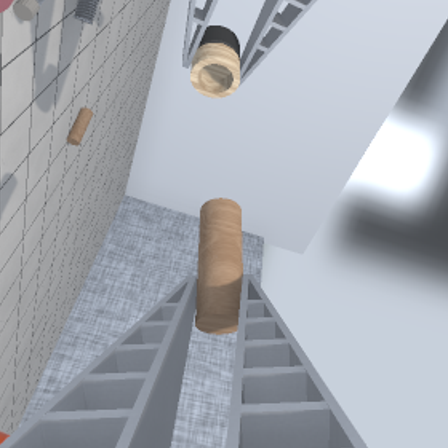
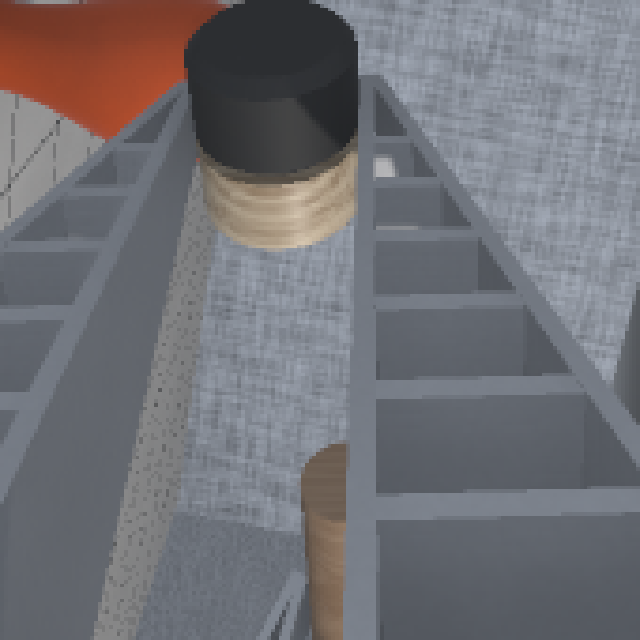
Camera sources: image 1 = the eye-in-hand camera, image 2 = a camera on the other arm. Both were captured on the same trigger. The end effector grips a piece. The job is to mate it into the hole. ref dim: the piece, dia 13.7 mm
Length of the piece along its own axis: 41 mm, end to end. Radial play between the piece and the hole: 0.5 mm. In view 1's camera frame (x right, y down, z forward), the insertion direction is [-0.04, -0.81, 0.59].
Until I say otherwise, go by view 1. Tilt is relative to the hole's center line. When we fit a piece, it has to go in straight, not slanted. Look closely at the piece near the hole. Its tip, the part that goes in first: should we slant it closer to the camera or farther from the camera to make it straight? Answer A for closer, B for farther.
A

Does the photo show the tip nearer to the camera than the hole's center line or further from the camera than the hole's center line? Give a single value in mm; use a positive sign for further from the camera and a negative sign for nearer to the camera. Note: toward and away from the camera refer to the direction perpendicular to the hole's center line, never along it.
4.3

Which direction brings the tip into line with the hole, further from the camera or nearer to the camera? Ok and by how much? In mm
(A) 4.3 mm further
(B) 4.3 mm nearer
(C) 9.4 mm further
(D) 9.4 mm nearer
B

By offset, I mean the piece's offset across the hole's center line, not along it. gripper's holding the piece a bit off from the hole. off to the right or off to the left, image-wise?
to the right

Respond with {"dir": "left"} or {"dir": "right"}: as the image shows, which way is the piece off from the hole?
{"dir": "right"}
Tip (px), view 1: (220, 211)
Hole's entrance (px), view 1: (215, 78)
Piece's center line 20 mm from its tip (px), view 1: (220, 262)
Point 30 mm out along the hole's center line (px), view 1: (213, 131)
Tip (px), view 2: (343, 480)
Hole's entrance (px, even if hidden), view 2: (284, 190)
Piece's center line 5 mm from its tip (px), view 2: (344, 501)
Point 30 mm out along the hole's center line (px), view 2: (299, 352)
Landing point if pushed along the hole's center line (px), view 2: (321, 174)
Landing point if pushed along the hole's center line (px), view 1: (223, 87)

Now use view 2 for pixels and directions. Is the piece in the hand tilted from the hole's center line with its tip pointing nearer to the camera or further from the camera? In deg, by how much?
2 degrees further
